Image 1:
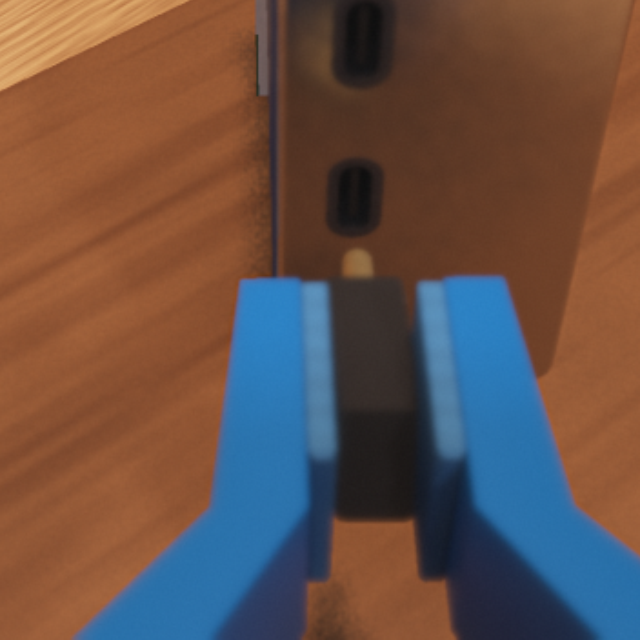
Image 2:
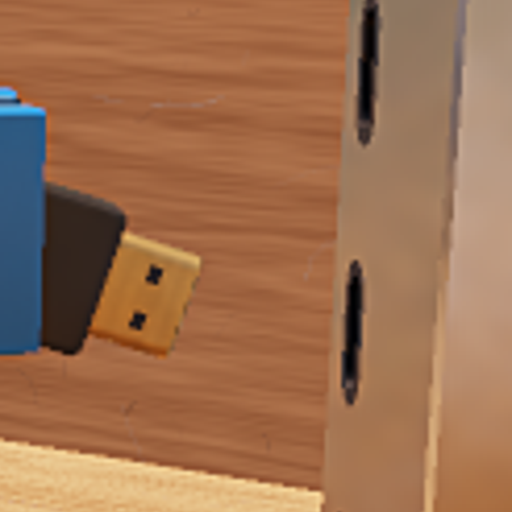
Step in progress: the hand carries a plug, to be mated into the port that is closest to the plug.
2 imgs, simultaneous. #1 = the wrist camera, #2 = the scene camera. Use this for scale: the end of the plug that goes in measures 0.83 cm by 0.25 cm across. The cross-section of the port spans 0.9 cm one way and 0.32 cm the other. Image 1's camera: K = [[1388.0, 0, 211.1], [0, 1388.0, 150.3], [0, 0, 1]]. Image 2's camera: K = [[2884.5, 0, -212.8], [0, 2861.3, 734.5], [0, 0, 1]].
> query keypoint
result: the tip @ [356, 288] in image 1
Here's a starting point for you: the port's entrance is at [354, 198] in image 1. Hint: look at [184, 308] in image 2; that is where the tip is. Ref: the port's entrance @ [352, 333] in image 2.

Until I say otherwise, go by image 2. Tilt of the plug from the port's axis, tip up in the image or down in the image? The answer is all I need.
Down
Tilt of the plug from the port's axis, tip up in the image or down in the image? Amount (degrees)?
Down, 18 degrees
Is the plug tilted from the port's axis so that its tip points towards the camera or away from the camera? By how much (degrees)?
Away, 2 degrees
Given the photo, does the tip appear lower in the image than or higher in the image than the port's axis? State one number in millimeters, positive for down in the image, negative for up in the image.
-2.0
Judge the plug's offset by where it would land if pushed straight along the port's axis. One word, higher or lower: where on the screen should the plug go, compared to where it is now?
lower
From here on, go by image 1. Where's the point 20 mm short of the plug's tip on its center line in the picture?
[371, 425]
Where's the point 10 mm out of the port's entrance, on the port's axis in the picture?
[360, 276]
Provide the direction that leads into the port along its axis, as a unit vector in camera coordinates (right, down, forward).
[0.02, -0.70, 0.72]
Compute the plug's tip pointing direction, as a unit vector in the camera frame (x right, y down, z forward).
[0.04, -0.44, 0.90]
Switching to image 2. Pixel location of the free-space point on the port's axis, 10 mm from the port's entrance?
[223, 334]
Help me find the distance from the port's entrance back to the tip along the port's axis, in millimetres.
13.0 mm
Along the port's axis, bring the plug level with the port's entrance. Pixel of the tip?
[352, 307]
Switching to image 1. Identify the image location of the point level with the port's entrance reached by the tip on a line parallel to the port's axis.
[348, 184]
